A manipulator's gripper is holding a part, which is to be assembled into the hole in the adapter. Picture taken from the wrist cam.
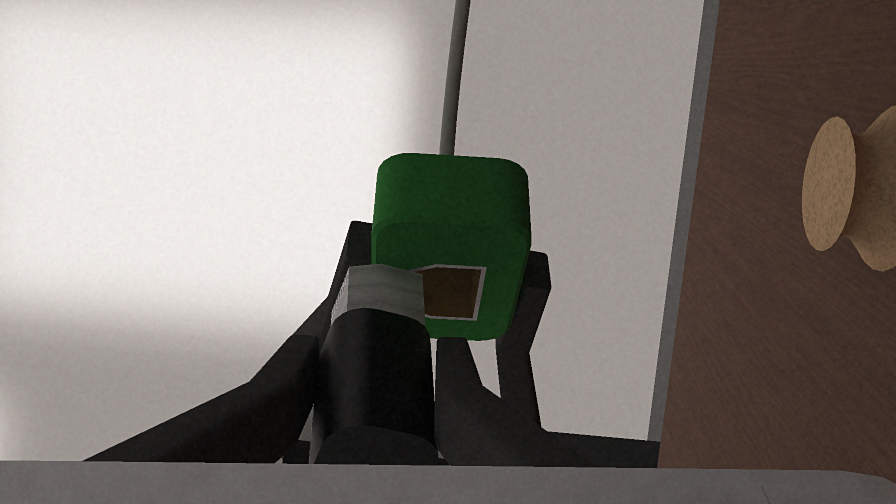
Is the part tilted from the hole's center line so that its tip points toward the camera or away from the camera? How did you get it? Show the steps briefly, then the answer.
If it were straight, the part would be seen about 57° from end-on
It's seen about 40° from end-on
Its tail end leans 57 - 40 = 17° toward the camera, so its tip points away from the camera
So: away
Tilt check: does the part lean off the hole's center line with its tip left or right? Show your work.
Tip at x=374, y=297
30 mm back along its center line: x=373, y=403
If it were straight, that would be at x=363, y=429
The difference has a component of 9.7 px right
At about 5.39 px/mm, that's 9.7 / 5.39 = 1.8 mm
Its tail end leans asin(1.8 / 30) = 3° that way, so its tip points left
So: left
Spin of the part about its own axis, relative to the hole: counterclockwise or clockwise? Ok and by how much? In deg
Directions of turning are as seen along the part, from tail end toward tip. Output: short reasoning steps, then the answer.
Across its tip, its midline runs from x=340, y=288 to x=407, y=305
Matched to the hole, that would run from x=338, y=297 to x=409, y=297
So it's rolled about 17° clockwise
So: 17 degrees clockwise
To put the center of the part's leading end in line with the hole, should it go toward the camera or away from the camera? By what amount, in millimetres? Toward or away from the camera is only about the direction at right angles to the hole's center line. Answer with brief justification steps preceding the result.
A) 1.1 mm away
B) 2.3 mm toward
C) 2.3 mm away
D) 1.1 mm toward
Tip at x=374, y=297, hole at x=441, y=292
Gap along the axis ≈ 2.8 mm
Pushed straight in, it lands at x=375, y=286
Its miss has a component of 3.0 px toward the camera
Scale that way ≈ 2.61 px/mm
Offset = 3.0 / 2.61 = 1.1 mm
So: A
